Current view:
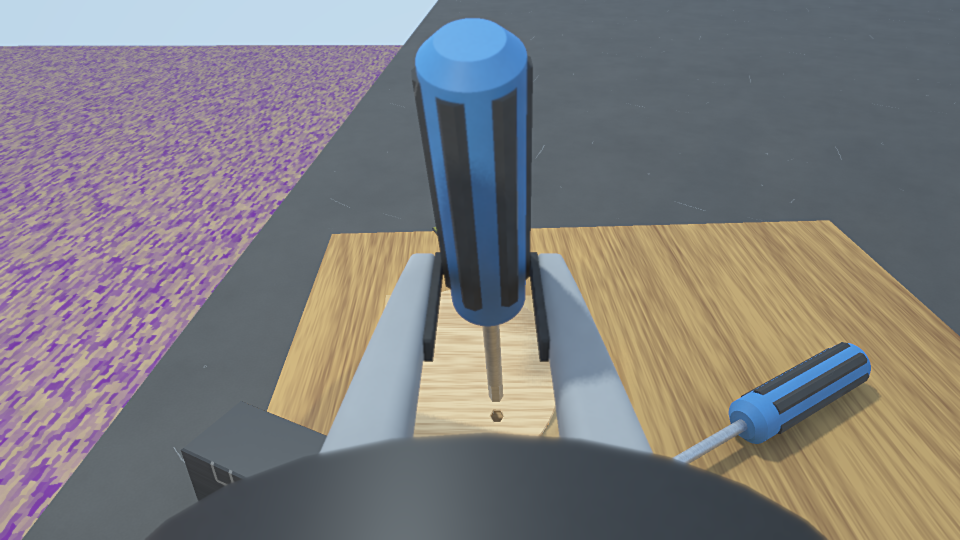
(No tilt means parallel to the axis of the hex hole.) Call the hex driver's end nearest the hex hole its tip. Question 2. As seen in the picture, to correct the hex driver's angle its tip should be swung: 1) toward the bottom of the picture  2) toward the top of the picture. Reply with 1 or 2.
2
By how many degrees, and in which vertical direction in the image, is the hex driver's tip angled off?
16° down
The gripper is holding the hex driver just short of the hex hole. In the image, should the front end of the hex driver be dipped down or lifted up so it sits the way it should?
up
